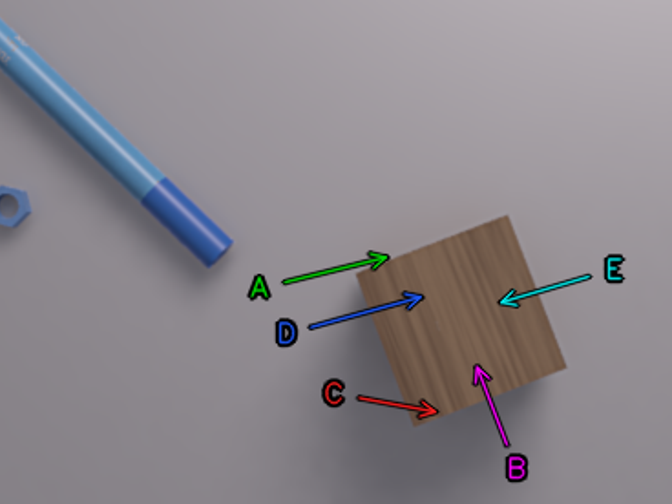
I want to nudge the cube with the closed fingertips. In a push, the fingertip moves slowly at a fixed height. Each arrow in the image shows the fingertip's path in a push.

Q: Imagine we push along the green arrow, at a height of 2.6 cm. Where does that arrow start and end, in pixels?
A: From (284, 282) to (385, 257)

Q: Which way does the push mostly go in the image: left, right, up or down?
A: right

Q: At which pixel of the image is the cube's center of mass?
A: (459, 316)

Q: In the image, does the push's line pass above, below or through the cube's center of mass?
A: Above it

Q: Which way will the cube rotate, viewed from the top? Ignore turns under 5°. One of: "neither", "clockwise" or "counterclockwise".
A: clockwise
